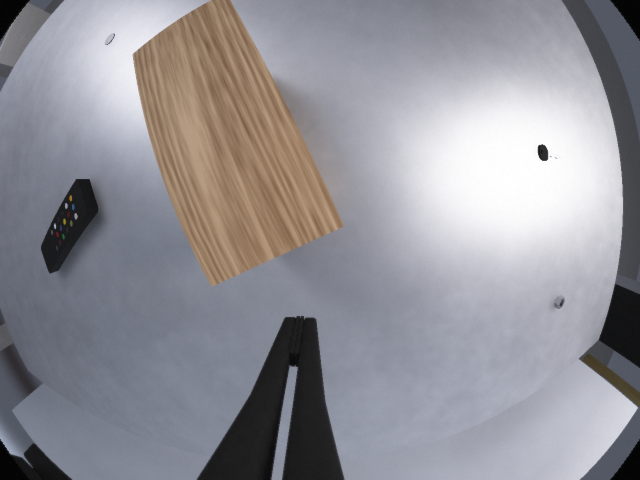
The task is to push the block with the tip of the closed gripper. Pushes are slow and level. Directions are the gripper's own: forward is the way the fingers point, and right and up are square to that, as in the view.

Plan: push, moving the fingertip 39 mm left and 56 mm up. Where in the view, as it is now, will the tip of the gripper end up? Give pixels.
[216, 208]

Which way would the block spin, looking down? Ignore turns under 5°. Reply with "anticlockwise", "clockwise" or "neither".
clockwise

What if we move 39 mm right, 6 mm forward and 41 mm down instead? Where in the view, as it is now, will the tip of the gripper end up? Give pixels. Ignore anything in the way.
[369, 373]

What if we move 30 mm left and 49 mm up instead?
[233, 223]
